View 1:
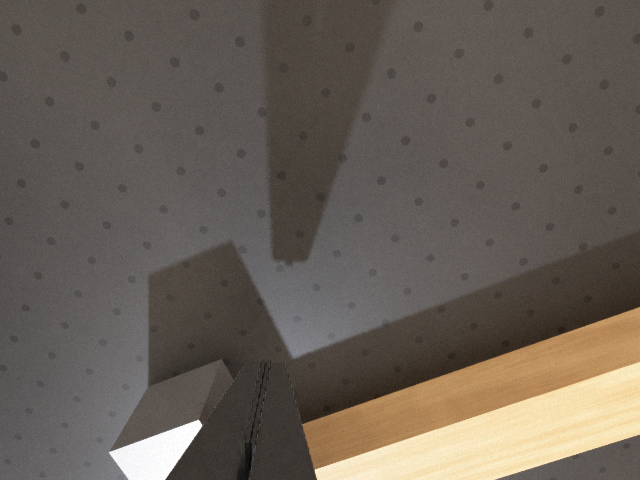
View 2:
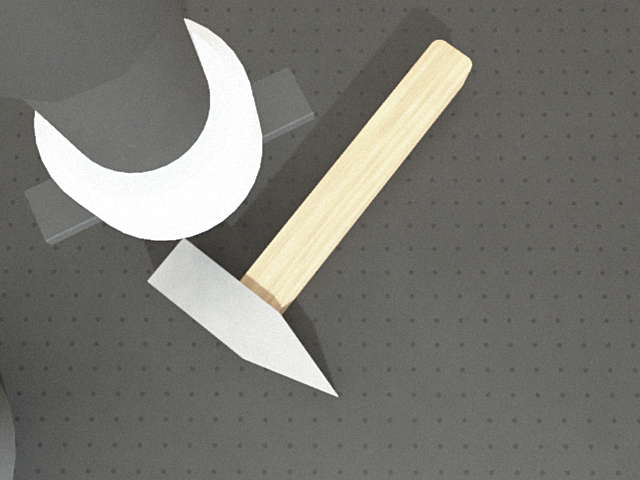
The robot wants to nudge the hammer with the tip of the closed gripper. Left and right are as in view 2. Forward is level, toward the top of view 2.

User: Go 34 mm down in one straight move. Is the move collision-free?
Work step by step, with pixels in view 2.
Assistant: Path of the gripper's tip: (210, 210) to (221, 226)
Height above the table: 20 mm to -14 mm
After 21 mm, a finger hits the table at (211, 207).
Answer: No.
